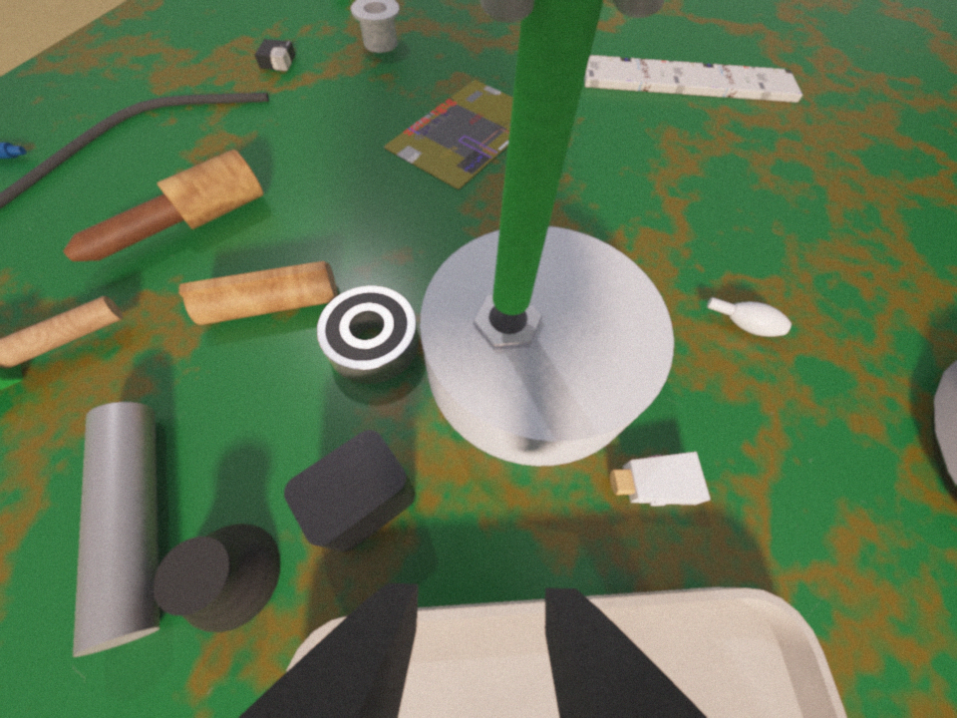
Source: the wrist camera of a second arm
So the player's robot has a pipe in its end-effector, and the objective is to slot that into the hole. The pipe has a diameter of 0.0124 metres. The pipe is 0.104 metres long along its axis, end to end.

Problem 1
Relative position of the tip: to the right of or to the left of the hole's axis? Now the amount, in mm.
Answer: 0.0 mm

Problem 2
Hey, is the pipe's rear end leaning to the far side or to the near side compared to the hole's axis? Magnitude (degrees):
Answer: 0°
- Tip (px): (511, 298)
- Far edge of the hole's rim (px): (510, 301)
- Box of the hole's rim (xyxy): [488, 301, 527, 334]
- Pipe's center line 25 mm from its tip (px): (520, 244)
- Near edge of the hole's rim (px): (505, 334)
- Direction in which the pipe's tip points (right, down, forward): [-0.03, 0.46, 0.88]
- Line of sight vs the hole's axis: 34°
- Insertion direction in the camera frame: [-0.03, 0.46, 0.88]
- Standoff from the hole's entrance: 10.9 mm
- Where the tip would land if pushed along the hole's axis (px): (508, 317)
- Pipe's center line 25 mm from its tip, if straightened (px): (520, 244)
